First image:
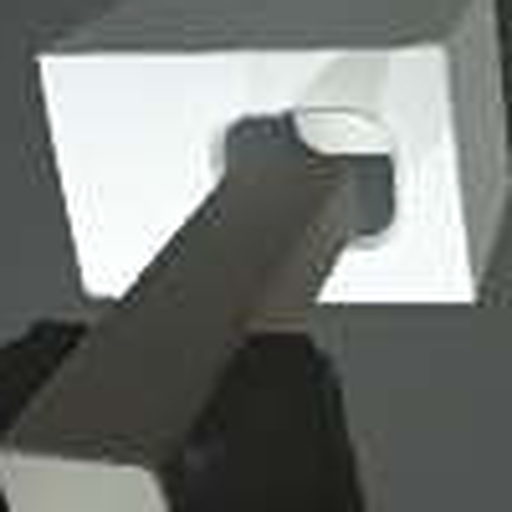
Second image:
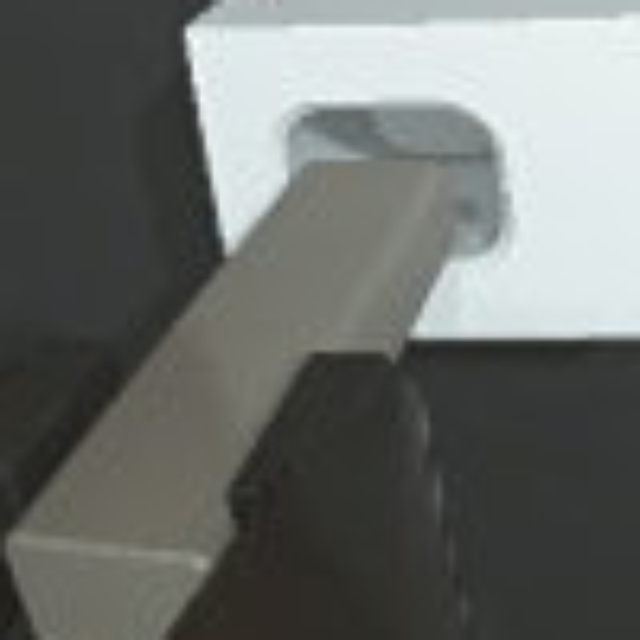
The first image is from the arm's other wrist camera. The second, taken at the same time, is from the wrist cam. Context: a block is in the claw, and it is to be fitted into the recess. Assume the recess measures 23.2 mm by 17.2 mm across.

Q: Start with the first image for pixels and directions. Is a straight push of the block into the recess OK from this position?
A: Yes. It's lined up and straight, so guide it straight in.
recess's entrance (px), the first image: (305, 180)
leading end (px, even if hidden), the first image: (299, 189)
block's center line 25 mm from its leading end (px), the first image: (236, 279)
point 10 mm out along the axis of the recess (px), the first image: (282, 212)
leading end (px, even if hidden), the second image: (379, 204)
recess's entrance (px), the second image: (388, 191)
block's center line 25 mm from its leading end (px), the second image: (302, 320)
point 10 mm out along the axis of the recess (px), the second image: (361, 232)
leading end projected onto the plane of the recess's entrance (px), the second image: (387, 192)
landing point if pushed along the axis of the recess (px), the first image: (306, 180)
